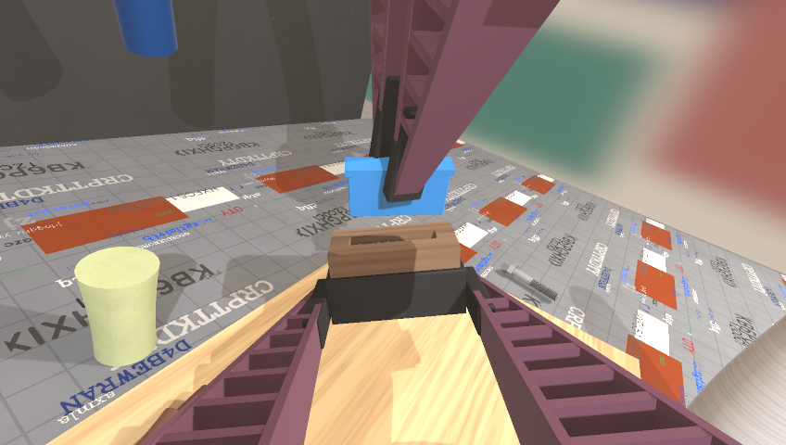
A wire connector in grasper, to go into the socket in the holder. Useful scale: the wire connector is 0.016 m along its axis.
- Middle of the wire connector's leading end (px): (396, 209)
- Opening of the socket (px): (392, 237)
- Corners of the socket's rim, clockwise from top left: (349, 236), (434, 229), (437, 238), (348, 245)
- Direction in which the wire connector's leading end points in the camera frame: [-0.06, 0.72, 0.69]
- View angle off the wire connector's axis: 48 deg
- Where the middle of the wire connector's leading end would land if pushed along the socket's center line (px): (398, 244)
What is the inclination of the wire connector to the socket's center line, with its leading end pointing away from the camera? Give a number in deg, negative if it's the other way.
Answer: +20
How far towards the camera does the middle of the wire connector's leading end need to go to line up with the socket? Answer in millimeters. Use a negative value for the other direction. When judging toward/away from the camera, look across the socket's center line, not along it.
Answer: -5.2
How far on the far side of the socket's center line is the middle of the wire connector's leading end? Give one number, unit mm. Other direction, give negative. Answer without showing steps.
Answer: -5.2
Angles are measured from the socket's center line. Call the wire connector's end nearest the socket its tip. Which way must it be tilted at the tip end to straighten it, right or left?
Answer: right
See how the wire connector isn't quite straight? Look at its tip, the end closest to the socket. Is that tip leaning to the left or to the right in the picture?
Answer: Left
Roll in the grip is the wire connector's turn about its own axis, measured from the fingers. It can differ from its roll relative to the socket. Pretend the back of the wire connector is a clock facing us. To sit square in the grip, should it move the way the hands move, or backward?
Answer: It should move backward, 13°.
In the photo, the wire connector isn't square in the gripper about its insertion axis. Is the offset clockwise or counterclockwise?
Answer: Clockwise
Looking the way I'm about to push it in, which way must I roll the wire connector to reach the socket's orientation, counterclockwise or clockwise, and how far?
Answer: Clockwise, 3°.
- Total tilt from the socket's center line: 21 deg
